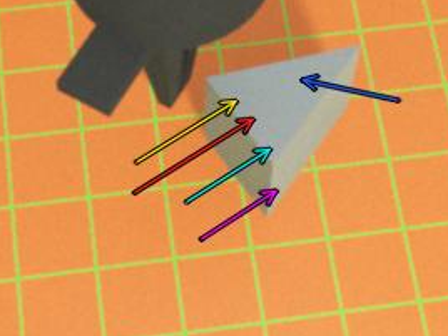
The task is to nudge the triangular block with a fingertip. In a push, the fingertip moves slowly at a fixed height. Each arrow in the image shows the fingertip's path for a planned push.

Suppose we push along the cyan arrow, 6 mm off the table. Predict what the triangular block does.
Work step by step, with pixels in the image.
The push goes from (186, 201) to (269, 149).
In the image, it goes mostly right.
The center of mass is at (276, 125). Projected to the push's height, it's at (274, 145).
The push's line passes through the center of mass.
Pushing right, through the center of mass, slides it with almost no turn.
Answer: It slides along with almost no turn.
